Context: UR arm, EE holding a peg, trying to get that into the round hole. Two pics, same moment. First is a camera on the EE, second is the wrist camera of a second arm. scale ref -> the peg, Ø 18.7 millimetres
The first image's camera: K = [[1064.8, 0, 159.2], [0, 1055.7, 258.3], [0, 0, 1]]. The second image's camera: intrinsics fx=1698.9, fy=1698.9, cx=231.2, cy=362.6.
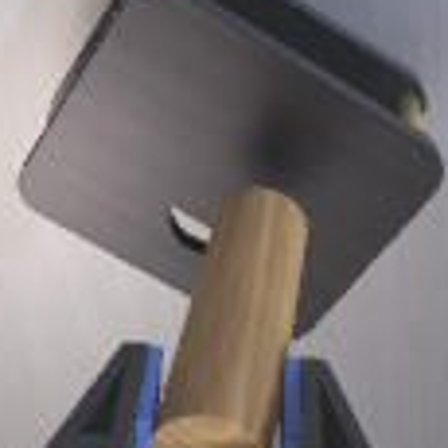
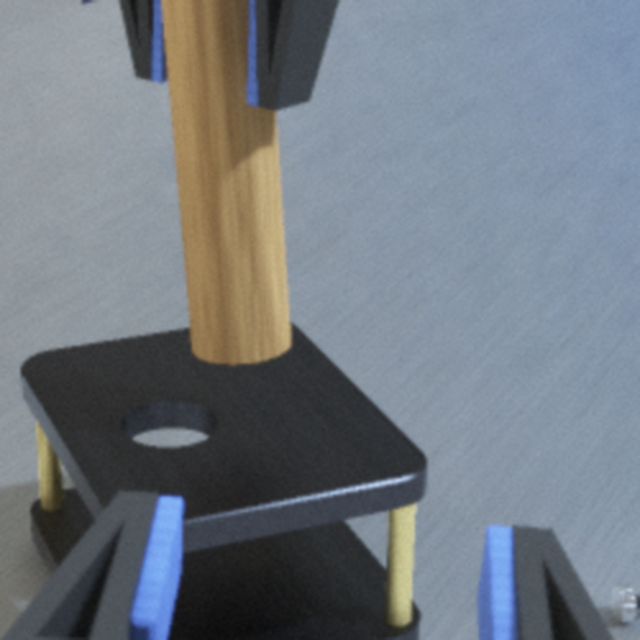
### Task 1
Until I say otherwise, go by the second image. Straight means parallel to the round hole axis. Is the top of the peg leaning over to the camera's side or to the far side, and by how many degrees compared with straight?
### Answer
To the far side, 4 degrees.
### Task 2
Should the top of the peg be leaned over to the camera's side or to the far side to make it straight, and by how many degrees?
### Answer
To the camera's side, 4 degrees.
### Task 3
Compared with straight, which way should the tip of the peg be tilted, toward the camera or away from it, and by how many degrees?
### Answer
Away from the camera, 4°
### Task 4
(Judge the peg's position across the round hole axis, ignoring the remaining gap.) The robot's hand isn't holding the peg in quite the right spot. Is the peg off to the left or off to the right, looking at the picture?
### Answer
It's off to the right.
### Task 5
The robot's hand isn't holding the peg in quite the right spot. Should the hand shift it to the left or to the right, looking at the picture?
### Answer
It should shift it to the left.
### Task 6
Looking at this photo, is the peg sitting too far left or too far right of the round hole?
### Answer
It's sitting too far right.
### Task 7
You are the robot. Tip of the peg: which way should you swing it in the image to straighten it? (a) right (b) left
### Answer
b
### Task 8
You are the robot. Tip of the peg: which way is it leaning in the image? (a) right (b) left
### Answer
a
